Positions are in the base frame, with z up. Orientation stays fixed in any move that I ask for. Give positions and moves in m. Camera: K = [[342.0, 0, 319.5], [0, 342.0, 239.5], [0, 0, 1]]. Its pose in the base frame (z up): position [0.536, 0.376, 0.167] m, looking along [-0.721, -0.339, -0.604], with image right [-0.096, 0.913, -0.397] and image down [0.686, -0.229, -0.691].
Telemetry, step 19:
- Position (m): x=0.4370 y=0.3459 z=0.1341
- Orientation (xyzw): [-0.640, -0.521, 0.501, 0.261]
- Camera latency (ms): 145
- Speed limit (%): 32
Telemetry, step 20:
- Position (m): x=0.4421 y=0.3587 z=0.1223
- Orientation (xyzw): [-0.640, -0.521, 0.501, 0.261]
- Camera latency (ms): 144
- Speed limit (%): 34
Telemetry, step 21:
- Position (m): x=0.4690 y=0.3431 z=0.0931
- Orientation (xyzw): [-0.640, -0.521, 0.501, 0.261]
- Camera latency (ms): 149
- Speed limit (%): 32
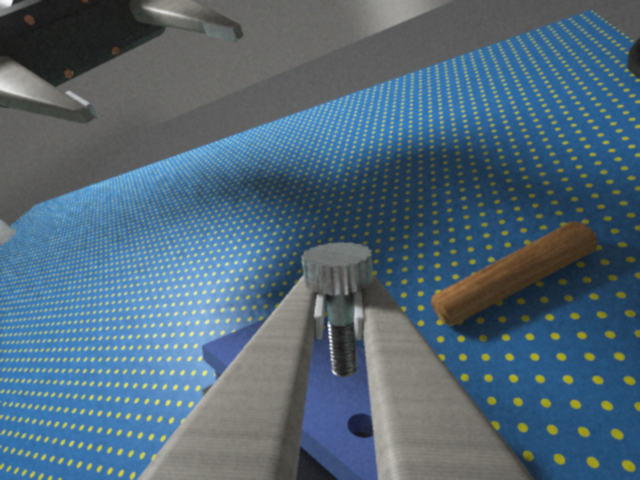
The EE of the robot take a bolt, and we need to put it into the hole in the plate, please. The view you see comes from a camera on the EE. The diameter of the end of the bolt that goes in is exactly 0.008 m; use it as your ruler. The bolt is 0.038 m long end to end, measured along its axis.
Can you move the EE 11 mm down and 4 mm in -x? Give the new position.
x=0.4650 y=0.3431 z=0.0821
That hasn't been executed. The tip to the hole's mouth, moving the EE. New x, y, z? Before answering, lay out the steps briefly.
Now at x=0.4690 y=0.3431 z=0.0931
Move by x=0.0137 y=0.0035 z=-0.0070
x: 0.4690 + 0.0137 = 0.4827
y: 0.3431 + 0.0035 = 0.3466
z: 0.0931 - 0.0070 = 0.0861
Answer: x=0.4827 y=0.3466 z=0.0861
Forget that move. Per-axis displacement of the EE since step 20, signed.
x=0.0269 y=-0.0156 z=-0.0292
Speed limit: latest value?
32%
